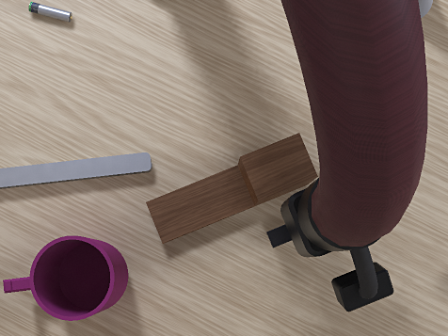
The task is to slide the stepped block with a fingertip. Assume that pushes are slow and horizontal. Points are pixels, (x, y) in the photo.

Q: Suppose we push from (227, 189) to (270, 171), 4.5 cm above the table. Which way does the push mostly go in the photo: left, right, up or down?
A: right

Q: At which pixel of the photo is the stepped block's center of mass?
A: (255, 180)

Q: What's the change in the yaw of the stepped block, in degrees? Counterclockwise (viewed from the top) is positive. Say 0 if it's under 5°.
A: 0
